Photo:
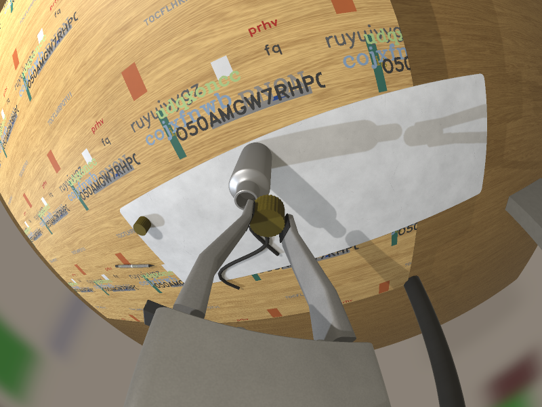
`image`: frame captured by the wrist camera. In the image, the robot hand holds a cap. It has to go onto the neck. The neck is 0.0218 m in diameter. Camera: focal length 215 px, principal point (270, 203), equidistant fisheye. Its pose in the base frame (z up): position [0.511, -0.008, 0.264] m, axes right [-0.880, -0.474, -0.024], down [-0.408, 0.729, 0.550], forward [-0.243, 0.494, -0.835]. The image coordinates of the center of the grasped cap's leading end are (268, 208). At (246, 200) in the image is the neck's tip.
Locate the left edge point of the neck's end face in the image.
(234, 199)
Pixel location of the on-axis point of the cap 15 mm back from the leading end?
(267, 218)
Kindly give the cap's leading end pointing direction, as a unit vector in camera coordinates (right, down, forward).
[0.05, -0.54, 0.84]
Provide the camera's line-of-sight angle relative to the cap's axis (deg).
34.3
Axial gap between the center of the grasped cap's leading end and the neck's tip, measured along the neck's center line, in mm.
5 mm
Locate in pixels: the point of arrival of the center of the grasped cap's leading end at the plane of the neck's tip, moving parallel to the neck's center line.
(268, 205)
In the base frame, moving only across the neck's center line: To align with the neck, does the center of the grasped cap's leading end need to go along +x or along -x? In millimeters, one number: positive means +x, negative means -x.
20
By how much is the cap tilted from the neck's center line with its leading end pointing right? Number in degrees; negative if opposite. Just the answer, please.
1.4
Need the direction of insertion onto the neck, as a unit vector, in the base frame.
[0.00, 0.00, -1.00]
